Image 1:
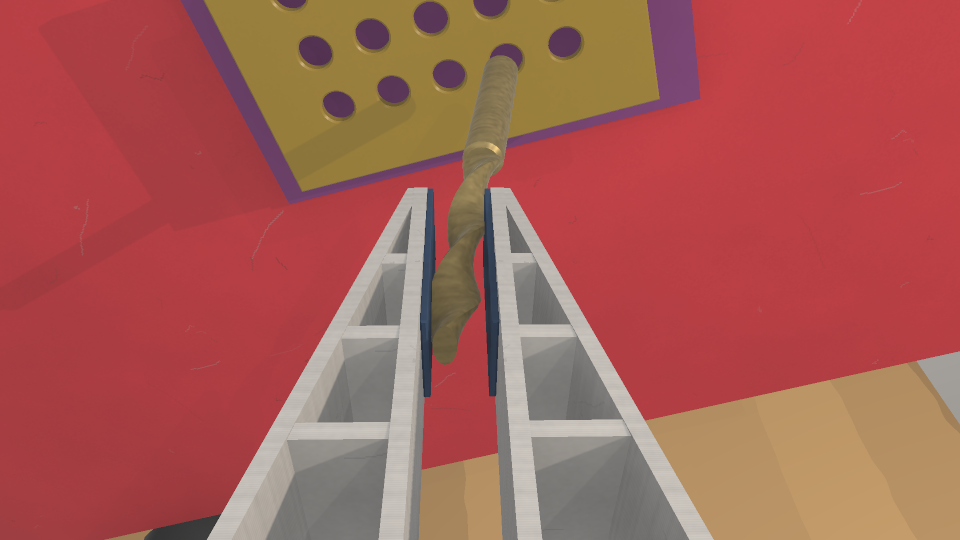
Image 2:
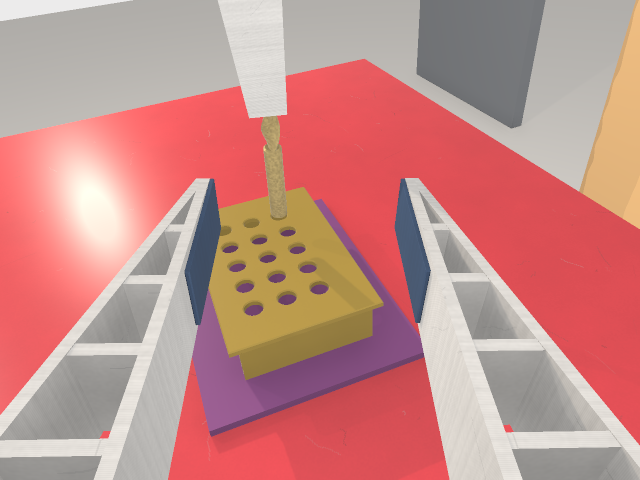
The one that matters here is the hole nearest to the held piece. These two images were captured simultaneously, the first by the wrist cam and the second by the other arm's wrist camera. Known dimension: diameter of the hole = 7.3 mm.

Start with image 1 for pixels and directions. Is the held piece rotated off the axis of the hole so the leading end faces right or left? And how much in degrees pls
Right, 8 degrees

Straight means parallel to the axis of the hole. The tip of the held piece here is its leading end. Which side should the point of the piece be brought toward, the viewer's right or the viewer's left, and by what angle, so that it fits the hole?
The viewer's left, 8°

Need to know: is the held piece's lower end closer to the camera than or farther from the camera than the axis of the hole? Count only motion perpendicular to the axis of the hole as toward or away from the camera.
Closer

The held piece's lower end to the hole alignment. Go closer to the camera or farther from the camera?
Farther

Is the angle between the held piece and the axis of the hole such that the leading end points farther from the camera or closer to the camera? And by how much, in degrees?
Closer, 1 degree

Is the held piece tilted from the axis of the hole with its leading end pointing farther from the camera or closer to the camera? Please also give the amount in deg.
Closer, 1 degree
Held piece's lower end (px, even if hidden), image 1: [501, 70]
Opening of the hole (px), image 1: [506, 61]
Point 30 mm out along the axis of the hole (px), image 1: [515, 125]
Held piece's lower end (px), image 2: [279, 213]
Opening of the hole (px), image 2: [287, 230]
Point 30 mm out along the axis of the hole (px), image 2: [279, 172]
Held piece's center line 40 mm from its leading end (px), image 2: [271, 134]
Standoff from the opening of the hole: 11 mm
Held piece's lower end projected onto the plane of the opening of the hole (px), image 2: [282, 233]
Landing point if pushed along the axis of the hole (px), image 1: [498, 49]
